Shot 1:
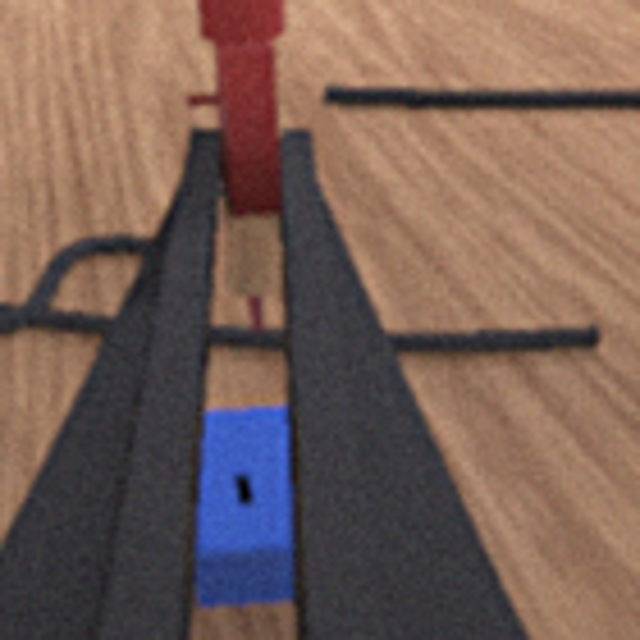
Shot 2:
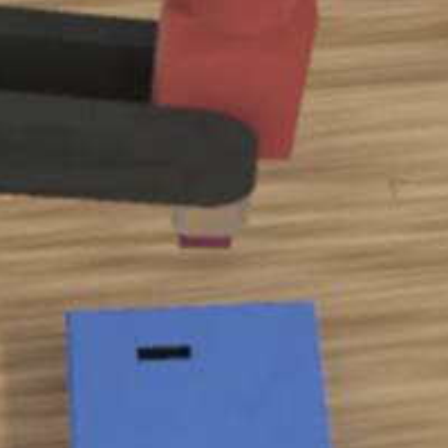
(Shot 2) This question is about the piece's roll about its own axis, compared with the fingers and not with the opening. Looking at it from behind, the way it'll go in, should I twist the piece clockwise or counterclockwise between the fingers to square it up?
clockwise

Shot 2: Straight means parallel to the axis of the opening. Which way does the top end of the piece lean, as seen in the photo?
Right

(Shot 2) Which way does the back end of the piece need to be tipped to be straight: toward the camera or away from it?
The back end needs to be tipped toward the camera.

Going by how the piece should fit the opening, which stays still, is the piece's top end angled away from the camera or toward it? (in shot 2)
The top end is angled 3 degrees away from the camera.

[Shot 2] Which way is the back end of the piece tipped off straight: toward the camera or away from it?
The back end is tipped away from the camera.

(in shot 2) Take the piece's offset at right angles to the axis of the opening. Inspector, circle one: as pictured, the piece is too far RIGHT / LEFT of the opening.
Right

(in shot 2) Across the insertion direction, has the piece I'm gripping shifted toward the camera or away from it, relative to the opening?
It has shifted toward the camera.

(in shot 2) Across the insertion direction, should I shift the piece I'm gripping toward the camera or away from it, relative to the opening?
I should shift it away from the camera.

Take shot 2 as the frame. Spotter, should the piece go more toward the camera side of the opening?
No
